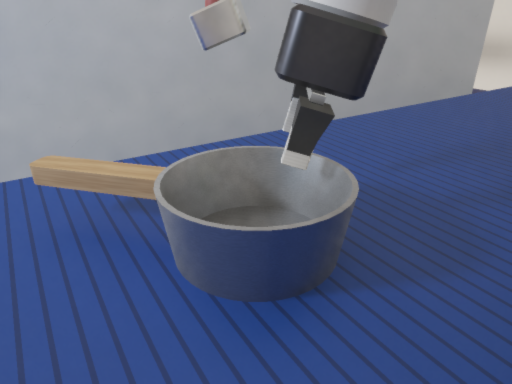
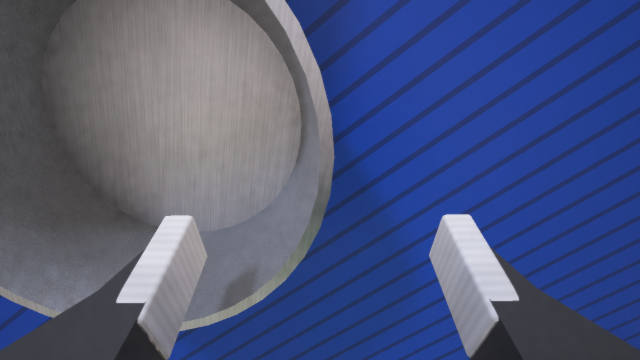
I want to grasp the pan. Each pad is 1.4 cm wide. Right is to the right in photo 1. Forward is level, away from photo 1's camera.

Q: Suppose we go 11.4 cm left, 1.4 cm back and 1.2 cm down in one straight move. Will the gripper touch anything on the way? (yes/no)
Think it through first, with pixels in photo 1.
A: Path of the gripper's tip: [292, 146] to [137, 167]
Height above the table: 5.1 cm to 4.0 cm
After 7.4 cm, a finger hits the pan at [170, 174].
Answer: yes
